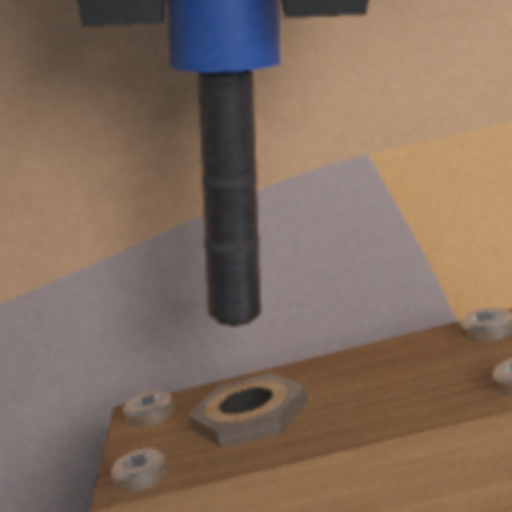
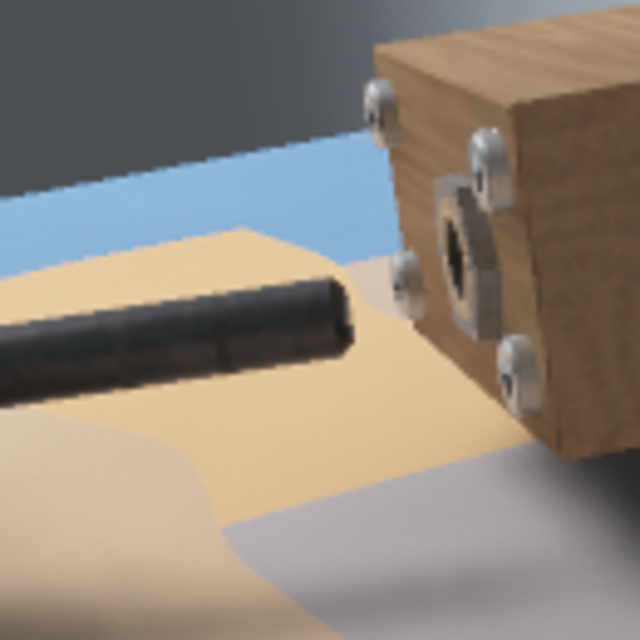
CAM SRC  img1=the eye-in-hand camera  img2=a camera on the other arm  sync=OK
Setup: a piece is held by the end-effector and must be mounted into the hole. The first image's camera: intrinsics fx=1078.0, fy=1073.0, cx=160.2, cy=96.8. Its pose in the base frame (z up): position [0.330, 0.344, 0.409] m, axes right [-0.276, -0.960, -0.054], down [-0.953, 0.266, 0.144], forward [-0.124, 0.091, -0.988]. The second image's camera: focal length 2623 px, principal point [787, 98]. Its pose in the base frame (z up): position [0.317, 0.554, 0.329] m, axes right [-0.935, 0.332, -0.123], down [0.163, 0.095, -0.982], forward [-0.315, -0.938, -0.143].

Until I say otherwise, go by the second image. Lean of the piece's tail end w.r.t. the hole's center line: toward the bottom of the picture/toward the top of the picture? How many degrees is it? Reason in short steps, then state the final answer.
Tip at [349, 315]
20 mm back along its center line: [87, 354]
If it were straight, that would be at [85, 365]
The difference has a component of 10.5 px toward the top of the picture
At about 13.24 px/mm, that's 10.5 / 13.24 = 0.8 mm
Its tail end leans asin(0.8 / 20) = 2° that way, so its tip points toward the bottom of the picture
So: 2 deg up
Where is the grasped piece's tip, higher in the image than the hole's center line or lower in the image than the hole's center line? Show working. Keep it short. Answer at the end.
Tip at [349, 315], hole at [455, 258]
Gap along the axis ≈ 8.6 mm
Pushed straight in, it lands at [458, 294]
Its miss has a component of 35.7 px toward the bottom of the picture
Scale that way ≈ 12.85 px/mm
Offset = 35.7 / 12.85 = 2.8 mm
So: lower
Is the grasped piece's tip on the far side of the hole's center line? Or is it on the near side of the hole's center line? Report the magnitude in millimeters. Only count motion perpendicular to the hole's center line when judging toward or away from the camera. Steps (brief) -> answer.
The second image: tip at [349, 315], hole at [455, 258]
The first image: tip at [234, 319], hole at [245, 400]
Let g be the gap along the axis, d the offset away from the second image's camera, and s the offset downward in the second image
s ≈ 2.8 mm
In the second image it looks 8.8 mm out along the axis: 0.98 g + 0.18 d = 8.8
In the first image it looks 1.4 mm across the axis (right is positive): 0.99 d - 0.1 s = 1.4
Solving: g = 8.7 mm, d = 1.7 mm
So: 1.7 mm to the far side
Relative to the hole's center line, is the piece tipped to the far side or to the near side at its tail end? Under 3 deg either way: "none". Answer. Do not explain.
far side
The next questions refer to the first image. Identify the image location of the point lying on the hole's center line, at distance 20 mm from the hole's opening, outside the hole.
[198, 238]
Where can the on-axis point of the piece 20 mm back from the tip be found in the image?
[228, 151]
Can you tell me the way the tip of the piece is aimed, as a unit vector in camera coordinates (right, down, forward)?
[0.04, 0.99, 0.14]
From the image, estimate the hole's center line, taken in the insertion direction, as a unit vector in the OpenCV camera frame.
[0.28, 0.95, 0.12]
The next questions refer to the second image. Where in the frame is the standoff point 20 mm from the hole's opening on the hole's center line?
[196, 307]
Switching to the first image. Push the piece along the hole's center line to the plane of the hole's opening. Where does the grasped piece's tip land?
[254, 387]
